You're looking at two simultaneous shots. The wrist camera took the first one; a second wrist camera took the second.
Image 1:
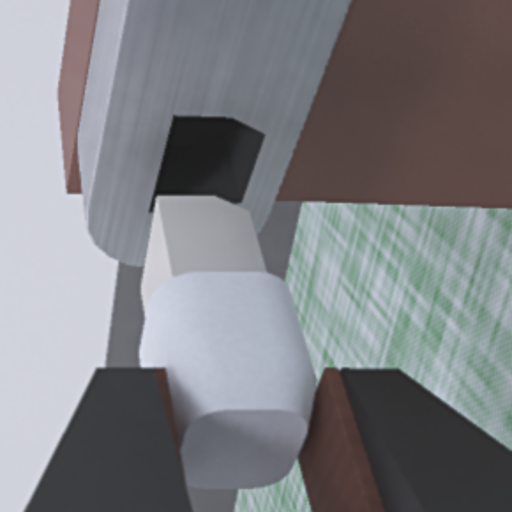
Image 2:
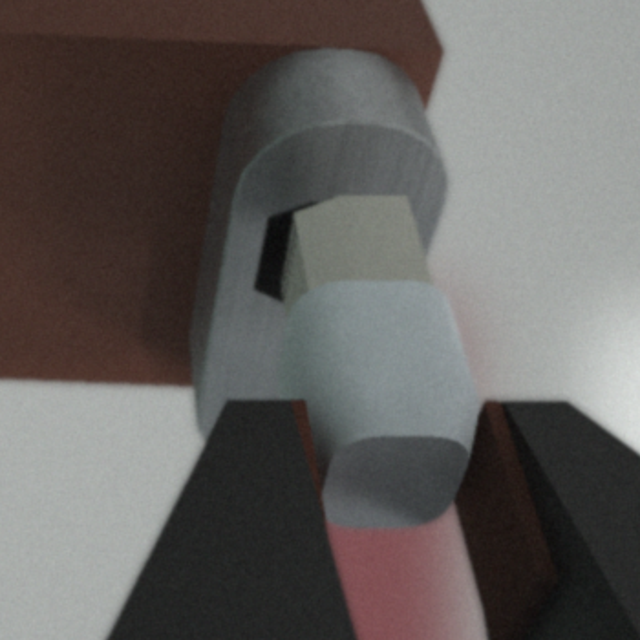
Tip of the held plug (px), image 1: (194, 243)
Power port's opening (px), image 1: (206, 168)
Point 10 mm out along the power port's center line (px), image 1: (217, 215)
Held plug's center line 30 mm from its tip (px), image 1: (229, 402)
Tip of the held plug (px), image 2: (339, 249)
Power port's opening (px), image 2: (309, 256)
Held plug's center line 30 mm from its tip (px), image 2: (379, 429)
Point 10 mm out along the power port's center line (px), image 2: (319, 303)
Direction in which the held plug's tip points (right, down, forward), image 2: [0.02, -0.74, 0.68]
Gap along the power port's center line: 8.0 mm
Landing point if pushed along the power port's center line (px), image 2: (330, 212)
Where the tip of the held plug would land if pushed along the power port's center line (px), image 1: (186, 206)

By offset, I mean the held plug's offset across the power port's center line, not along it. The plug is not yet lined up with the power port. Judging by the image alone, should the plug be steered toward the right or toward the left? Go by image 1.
Toward the right

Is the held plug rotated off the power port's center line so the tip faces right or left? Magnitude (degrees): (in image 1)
Left, 1°

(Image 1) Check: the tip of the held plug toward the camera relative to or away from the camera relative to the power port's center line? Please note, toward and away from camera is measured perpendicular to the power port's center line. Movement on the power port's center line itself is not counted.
Away

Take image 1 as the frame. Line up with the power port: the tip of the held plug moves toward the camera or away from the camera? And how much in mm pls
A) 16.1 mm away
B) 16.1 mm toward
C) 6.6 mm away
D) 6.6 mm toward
D

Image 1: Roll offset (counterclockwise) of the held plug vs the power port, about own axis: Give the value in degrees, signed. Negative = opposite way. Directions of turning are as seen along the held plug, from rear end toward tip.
3

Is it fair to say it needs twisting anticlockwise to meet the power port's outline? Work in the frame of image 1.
No

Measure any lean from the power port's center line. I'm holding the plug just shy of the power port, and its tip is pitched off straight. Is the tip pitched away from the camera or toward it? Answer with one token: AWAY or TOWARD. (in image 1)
AWAY

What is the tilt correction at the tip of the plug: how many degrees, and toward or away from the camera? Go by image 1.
3° toward the camera
